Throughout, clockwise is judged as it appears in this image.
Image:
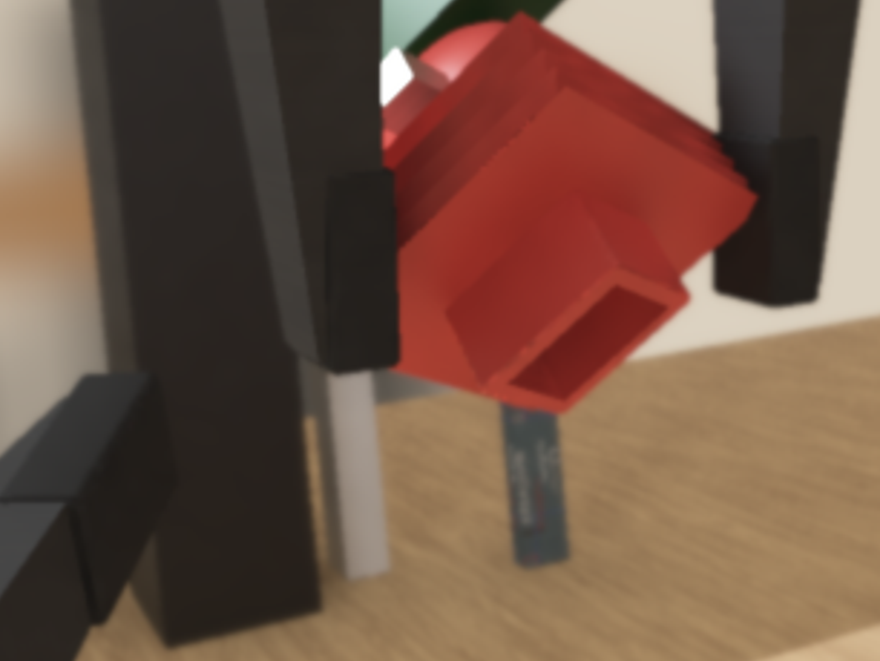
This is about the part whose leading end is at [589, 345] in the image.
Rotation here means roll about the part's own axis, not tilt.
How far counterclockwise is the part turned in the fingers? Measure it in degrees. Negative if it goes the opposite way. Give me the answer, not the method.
-30

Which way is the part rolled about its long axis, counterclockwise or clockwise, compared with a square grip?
clockwise
